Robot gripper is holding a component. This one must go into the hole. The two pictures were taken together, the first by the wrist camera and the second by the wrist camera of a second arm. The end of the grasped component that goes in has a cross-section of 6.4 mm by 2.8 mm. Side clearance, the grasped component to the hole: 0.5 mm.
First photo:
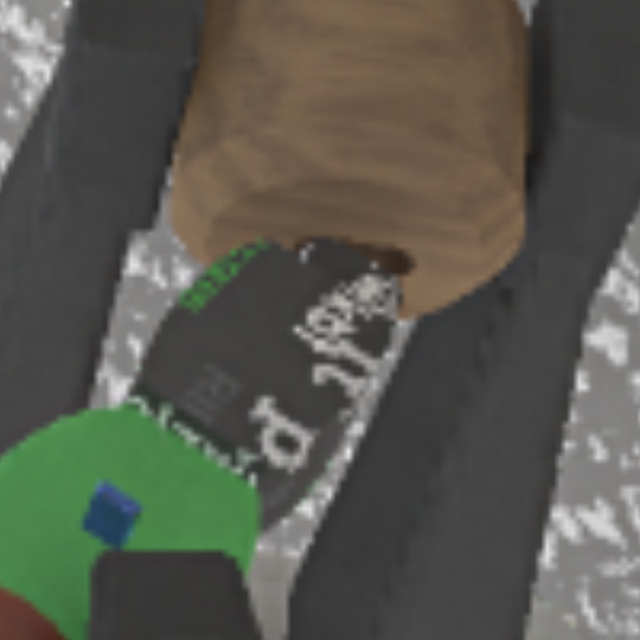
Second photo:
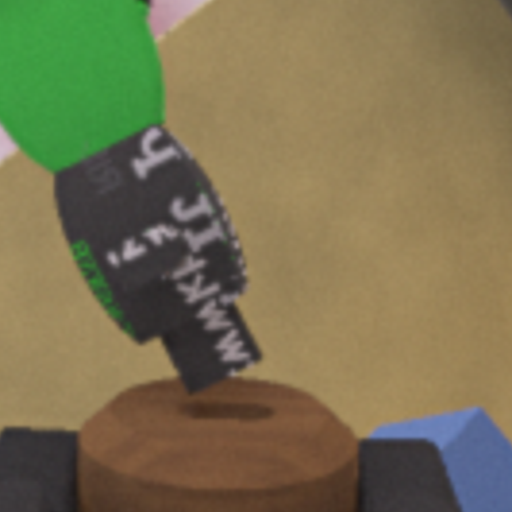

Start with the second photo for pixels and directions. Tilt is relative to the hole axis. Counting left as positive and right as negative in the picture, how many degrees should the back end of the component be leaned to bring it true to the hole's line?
-29°
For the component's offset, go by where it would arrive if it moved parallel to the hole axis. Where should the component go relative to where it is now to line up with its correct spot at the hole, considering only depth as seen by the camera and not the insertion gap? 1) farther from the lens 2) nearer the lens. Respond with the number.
2
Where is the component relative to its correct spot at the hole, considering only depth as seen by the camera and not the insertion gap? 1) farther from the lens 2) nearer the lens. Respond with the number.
1
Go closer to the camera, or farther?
Closer.
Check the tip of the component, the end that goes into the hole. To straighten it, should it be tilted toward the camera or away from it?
Away from it
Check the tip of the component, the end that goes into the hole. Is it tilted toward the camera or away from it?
Toward the camera
